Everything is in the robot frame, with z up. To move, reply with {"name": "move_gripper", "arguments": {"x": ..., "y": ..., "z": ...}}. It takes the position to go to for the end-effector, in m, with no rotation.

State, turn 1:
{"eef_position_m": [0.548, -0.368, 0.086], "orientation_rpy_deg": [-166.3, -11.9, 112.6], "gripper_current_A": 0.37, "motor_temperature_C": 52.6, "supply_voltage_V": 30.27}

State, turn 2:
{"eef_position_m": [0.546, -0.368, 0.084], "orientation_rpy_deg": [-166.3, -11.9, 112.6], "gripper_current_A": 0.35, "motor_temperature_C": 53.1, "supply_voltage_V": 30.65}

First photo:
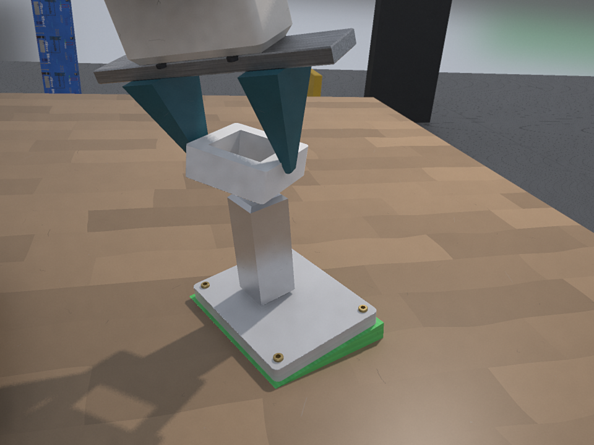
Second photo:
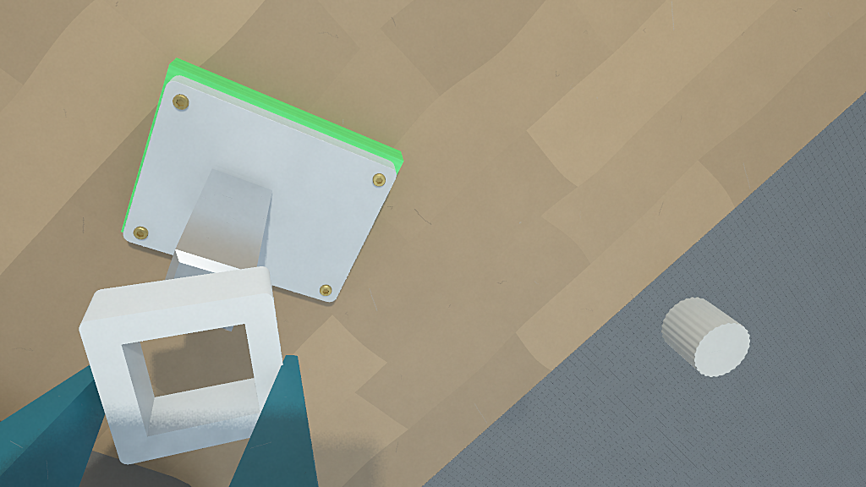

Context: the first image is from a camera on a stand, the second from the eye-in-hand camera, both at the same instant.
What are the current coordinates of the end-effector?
[0.546, -0.368, 0.084]
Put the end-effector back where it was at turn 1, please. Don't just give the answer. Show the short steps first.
Now at [0.546, -0.368, 0.084]
Move by [0.002, 0.000, 0.002]
x: 0.546 + 0.002 = 0.548
y: -0.368 + 0.000 = -0.368
z: 0.084 + 0.002 = 0.086
Answer: {"name": "move_gripper", "arguments": {"x": 0.548, "y": -0.368, "z": 0.086}}
